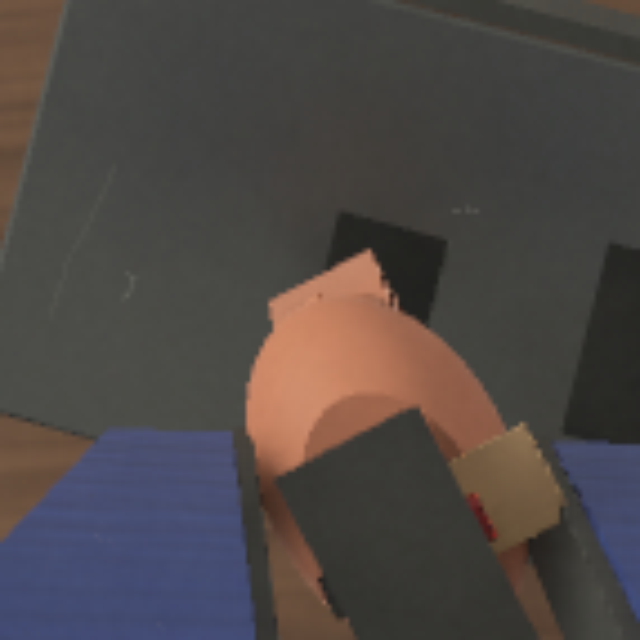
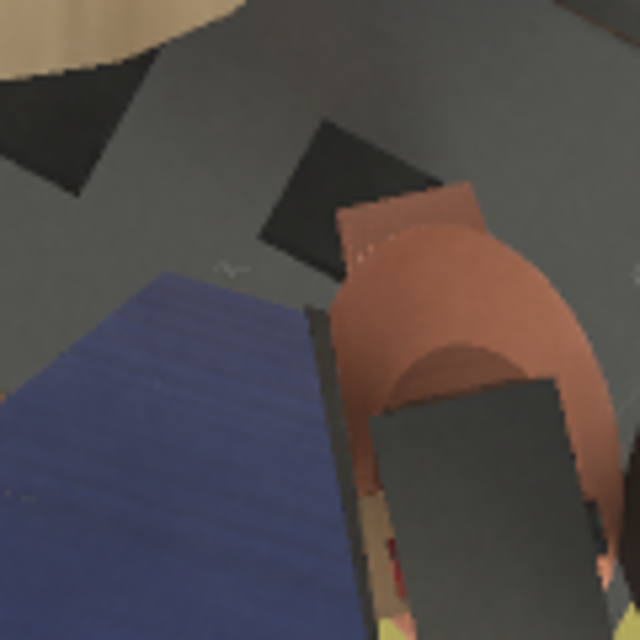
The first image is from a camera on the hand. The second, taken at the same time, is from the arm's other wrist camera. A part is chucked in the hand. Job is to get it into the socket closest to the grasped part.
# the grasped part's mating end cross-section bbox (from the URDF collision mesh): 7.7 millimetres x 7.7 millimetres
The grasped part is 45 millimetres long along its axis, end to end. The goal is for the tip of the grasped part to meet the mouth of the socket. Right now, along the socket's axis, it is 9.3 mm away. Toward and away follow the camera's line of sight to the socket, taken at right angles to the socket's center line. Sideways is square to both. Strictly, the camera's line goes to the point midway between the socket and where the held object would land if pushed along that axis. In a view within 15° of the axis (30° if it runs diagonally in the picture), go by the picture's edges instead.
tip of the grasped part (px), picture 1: [345, 324]
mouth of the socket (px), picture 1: [381, 281]
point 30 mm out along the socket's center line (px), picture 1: [388, 399]
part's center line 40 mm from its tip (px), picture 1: [406, 542]
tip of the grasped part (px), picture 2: [417, 260]
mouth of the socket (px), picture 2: [350, 210]
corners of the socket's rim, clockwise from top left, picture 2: [323, 117], [443, 182], [376, 302], [256, 238]
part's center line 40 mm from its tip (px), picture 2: [489, 532]
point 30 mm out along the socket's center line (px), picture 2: [425, 406]
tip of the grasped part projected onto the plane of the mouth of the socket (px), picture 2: [394, 207]
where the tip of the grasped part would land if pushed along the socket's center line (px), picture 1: [345, 291]
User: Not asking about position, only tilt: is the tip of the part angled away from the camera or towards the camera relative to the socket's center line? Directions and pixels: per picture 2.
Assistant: away
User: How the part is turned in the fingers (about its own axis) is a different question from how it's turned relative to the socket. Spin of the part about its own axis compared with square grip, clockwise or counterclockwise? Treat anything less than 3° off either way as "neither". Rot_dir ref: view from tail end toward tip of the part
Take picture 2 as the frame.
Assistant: counterclockwise
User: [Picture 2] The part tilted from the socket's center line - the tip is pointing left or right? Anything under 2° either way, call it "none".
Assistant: right
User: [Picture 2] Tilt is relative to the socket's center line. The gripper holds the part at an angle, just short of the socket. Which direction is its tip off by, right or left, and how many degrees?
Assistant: Right, 3 degrees
